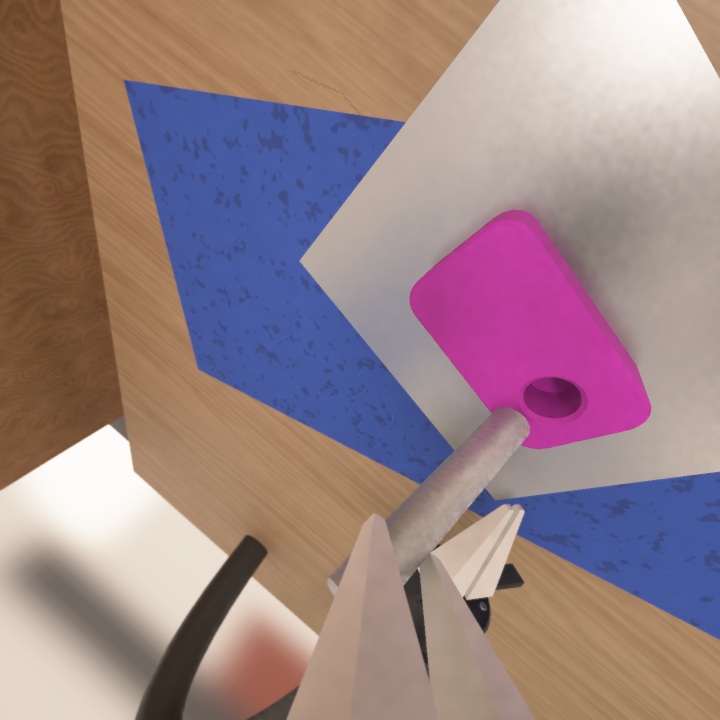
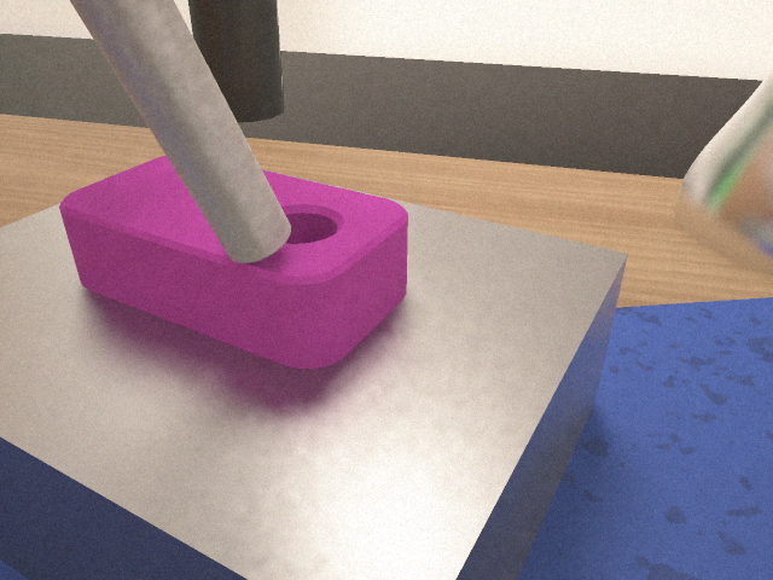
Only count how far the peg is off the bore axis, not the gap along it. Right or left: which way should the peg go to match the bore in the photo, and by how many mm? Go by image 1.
Right, 11 mm

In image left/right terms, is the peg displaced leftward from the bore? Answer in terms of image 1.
Yes

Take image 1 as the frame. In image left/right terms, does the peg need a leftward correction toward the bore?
No

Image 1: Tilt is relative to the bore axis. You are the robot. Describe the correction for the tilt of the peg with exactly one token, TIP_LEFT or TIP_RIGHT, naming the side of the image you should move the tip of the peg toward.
TIP_LEFT

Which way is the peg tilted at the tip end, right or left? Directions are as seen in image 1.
Right

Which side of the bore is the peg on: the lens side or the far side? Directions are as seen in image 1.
the far side

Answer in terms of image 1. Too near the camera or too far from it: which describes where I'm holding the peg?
Too far from it.
